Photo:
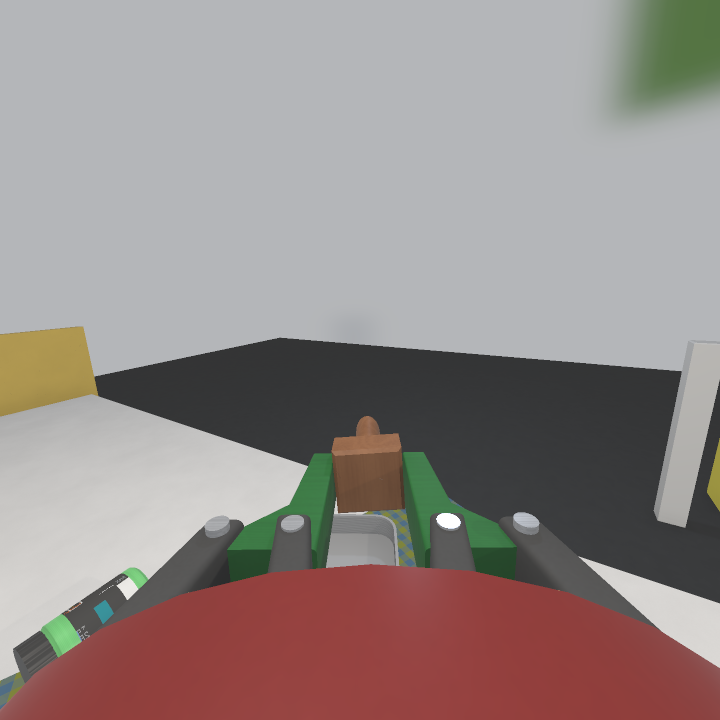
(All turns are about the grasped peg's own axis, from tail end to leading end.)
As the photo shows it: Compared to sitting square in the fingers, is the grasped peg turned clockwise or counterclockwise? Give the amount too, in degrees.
counterclockwise, 3°
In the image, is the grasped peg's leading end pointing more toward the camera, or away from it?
away
